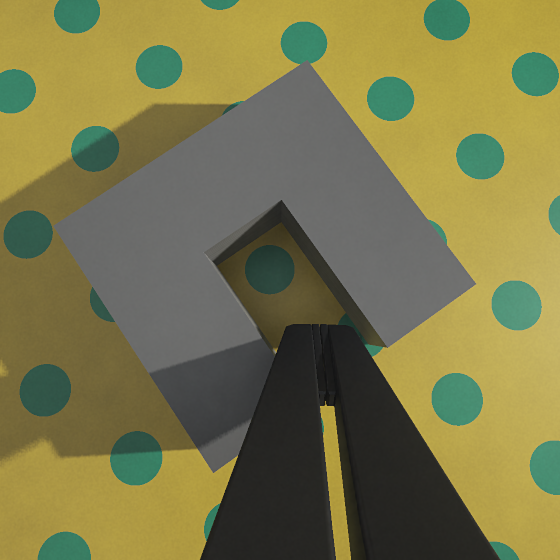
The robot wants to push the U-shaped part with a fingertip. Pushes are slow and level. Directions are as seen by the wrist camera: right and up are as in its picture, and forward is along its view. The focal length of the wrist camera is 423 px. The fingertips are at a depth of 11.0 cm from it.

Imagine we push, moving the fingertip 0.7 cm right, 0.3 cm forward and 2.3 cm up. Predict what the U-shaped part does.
It slides, and turns counterclockwise by about 20° (seen from above).
